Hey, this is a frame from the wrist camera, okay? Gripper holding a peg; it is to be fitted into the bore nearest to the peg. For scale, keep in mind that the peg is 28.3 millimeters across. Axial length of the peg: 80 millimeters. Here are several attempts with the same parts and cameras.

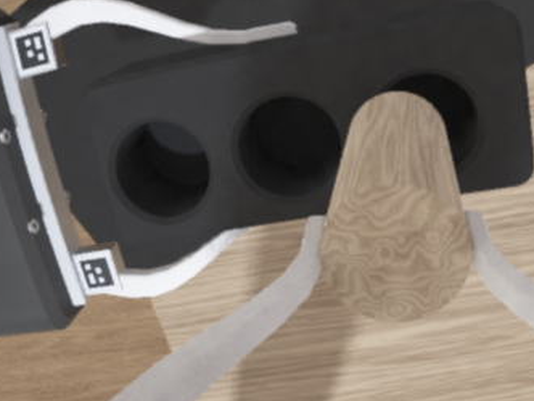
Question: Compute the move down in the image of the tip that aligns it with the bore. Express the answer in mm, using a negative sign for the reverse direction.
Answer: -0.6
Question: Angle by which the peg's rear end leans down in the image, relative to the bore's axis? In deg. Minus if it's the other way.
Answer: 0
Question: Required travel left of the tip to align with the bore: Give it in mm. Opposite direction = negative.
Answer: -9.1
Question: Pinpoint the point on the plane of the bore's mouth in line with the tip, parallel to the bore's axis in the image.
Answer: (396, 129)

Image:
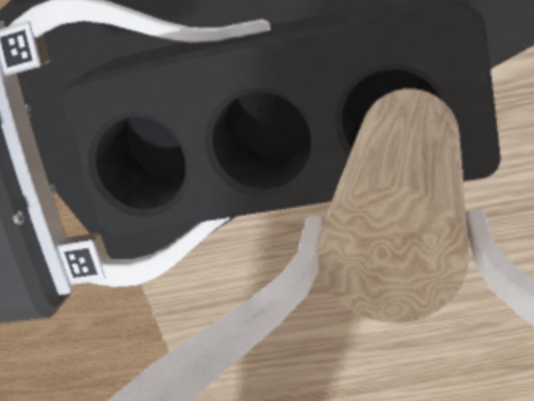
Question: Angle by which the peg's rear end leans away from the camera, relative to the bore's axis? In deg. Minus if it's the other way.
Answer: -1
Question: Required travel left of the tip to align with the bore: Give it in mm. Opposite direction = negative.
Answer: 4.6
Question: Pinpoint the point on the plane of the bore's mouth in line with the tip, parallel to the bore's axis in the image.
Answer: (408, 120)

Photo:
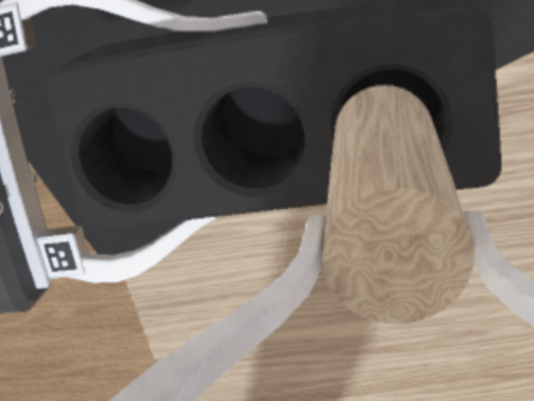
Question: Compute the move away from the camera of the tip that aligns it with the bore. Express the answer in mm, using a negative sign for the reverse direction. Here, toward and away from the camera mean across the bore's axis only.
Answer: -0.6
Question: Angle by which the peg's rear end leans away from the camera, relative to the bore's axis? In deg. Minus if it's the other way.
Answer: 1
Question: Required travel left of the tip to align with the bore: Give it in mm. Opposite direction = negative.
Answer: -2.3
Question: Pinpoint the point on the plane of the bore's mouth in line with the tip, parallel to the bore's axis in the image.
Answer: (384, 125)

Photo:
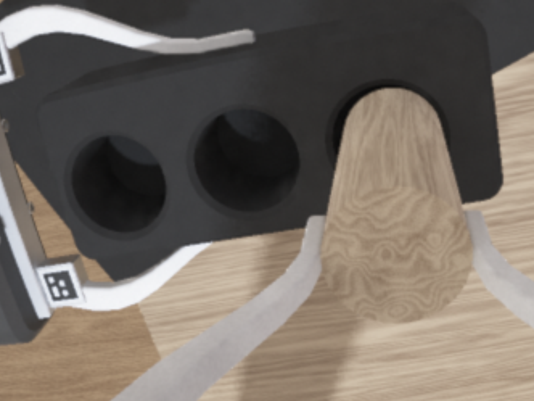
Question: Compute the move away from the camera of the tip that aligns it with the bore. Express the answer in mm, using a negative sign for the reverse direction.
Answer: 1.6
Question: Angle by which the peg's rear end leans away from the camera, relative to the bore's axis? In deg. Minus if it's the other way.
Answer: 0
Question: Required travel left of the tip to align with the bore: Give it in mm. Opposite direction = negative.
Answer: 1.5
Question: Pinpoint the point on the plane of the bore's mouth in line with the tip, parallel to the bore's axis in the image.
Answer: (392, 135)

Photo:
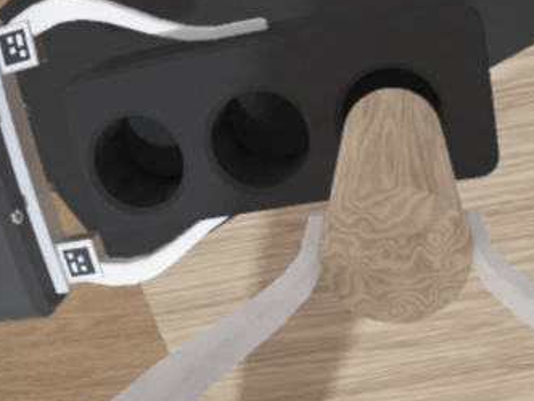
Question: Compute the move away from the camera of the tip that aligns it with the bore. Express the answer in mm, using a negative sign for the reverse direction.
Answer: 0.0
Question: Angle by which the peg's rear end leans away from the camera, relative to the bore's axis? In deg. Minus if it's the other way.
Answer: 0
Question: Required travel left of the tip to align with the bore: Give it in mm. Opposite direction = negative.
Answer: 0.0
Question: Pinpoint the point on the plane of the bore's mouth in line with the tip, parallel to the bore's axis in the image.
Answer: (391, 119)

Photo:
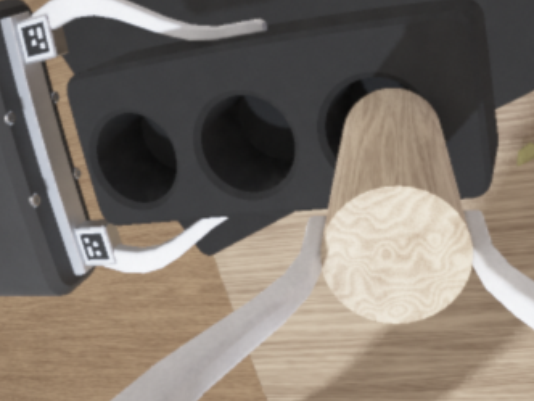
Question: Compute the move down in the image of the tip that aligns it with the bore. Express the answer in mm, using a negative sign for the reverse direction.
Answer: 0.5
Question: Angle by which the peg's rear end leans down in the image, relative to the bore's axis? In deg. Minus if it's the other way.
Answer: -1
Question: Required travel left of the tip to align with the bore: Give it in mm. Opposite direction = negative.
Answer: 5.8
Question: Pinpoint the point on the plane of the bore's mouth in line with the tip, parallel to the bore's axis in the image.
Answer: (395, 131)
